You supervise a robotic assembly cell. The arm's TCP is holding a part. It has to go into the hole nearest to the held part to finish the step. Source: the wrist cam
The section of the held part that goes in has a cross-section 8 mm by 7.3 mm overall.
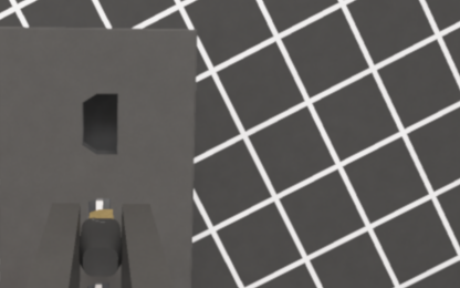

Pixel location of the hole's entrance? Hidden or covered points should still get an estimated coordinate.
(99, 210)
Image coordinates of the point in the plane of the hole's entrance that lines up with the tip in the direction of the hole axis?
(101, 211)
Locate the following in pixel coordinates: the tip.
(101, 221)
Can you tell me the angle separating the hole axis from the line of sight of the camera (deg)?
12°
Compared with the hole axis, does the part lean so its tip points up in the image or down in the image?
Up
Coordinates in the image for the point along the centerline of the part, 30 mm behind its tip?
(100, 255)
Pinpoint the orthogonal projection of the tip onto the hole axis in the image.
(98, 220)
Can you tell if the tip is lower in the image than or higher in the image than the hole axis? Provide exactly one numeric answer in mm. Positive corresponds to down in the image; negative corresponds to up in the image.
0.4
